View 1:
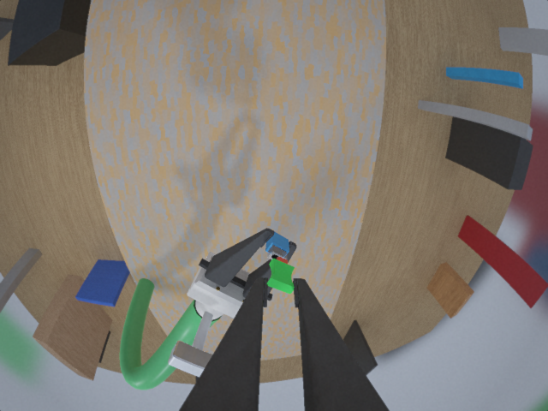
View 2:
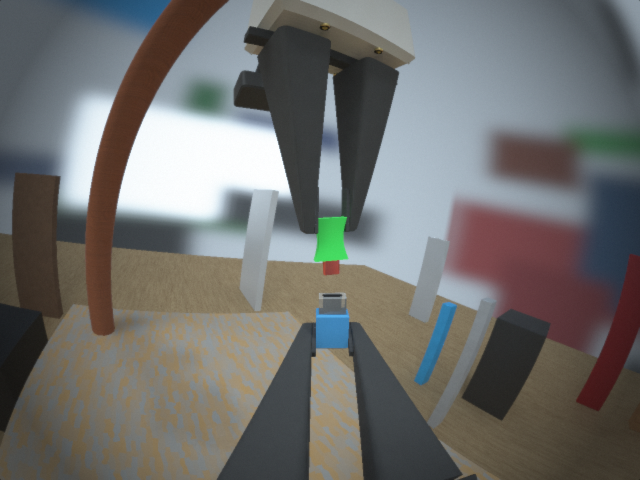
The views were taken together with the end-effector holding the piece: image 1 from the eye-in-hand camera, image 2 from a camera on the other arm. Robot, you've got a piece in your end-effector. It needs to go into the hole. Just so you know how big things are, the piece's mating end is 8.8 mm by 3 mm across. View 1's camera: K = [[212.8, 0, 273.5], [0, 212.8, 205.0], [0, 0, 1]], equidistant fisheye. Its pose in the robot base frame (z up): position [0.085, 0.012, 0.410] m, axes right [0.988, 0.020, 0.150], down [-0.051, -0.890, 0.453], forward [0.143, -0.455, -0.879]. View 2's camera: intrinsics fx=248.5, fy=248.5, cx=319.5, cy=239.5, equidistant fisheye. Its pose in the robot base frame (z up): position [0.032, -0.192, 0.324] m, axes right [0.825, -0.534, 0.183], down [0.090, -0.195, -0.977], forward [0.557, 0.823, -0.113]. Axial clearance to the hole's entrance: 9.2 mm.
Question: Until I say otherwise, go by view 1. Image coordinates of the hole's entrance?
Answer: (277, 258)
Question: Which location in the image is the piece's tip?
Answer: (282, 259)
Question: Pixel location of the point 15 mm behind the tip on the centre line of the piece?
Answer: (281, 272)
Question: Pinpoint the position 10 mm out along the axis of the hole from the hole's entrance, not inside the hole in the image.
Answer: (277, 266)
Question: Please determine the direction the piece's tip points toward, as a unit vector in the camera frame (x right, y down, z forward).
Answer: [0.06, -0.36, 0.93]
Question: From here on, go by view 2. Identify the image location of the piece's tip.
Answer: (331, 274)
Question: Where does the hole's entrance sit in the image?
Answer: (332, 295)
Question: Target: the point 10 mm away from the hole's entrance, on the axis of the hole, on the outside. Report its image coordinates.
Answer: (332, 276)
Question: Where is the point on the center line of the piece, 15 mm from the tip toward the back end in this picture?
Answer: (330, 245)
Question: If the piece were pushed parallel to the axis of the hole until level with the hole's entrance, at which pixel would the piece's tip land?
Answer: (331, 290)
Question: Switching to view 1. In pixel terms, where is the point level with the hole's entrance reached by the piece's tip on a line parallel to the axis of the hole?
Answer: (282, 252)
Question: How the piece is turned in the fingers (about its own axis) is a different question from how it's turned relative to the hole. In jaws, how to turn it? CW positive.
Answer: -24°
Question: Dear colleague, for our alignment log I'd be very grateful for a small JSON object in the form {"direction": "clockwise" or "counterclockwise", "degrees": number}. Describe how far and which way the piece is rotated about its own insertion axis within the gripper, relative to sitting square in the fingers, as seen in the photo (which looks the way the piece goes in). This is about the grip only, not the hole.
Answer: {"direction": "clockwise", "degrees": 24}
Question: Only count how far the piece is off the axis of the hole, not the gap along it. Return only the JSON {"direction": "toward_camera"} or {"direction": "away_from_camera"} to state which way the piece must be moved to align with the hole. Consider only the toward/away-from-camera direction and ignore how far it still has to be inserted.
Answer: {"direction": "away_from_camera"}
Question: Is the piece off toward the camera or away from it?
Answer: toward
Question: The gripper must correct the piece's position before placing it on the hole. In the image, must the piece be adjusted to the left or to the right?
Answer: To the left
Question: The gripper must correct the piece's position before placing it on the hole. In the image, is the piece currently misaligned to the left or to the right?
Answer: To the right
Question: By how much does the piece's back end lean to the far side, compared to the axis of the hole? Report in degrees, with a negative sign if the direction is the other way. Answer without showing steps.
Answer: -2
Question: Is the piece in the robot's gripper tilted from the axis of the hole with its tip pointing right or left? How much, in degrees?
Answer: 3° right
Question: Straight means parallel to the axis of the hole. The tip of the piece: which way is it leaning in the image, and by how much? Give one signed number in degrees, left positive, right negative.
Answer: -3°
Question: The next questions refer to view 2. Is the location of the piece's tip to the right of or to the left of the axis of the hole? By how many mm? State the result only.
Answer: 0.6 mm left
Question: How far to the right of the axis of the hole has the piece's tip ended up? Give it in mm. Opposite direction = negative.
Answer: -0.6
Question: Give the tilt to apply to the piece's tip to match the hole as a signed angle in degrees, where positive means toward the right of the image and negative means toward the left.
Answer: -3°
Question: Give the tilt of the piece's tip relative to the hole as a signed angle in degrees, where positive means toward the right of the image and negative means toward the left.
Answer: +3°
